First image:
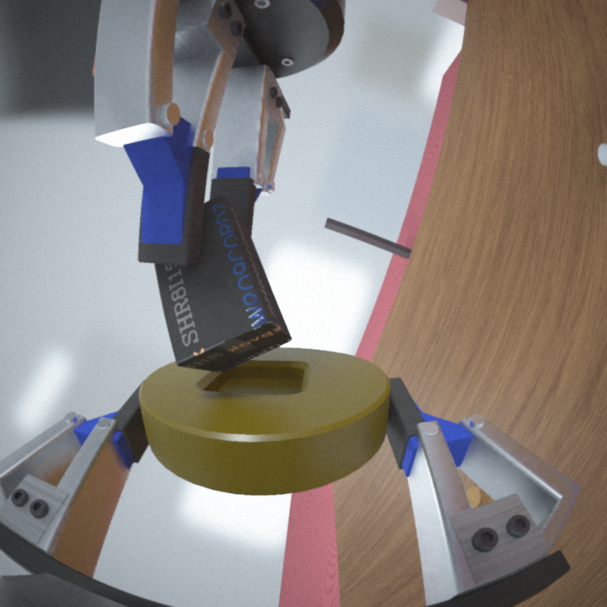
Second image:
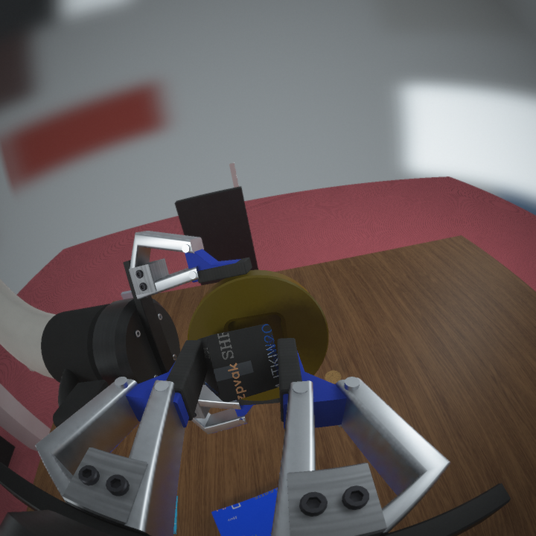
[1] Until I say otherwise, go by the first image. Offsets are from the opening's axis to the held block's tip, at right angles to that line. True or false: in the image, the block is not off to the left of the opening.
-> False

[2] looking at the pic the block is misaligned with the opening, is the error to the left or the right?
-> to the left

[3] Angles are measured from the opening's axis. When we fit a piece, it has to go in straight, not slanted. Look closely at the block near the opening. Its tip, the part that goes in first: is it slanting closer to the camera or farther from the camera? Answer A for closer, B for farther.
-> A

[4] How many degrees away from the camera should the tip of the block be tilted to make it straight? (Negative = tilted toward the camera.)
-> 28°

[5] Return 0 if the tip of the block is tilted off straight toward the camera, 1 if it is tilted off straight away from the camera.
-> 0

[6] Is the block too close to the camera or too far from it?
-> Too close

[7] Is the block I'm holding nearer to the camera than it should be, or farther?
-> It's nearer than it should be.

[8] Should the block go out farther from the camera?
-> Yes

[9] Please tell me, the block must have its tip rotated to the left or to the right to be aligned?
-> To the left.

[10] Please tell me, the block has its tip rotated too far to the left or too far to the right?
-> Too far to the right.

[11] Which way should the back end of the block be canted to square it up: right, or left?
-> It should be canted right.
